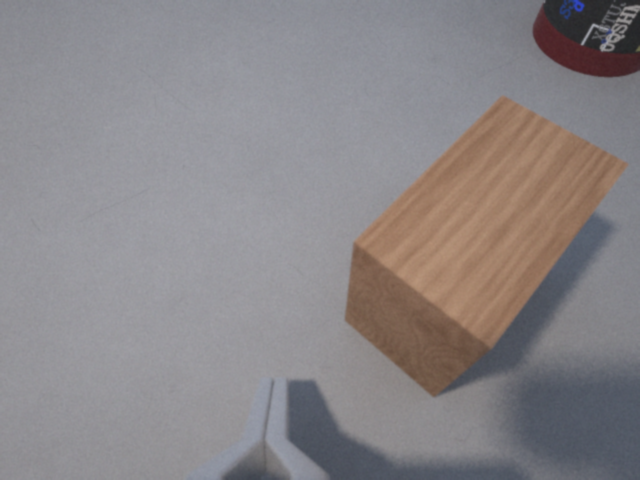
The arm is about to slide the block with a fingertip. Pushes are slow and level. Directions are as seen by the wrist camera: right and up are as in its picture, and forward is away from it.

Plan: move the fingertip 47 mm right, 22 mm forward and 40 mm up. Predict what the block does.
It slides, and turns clockwise by about 15° (seen from above).
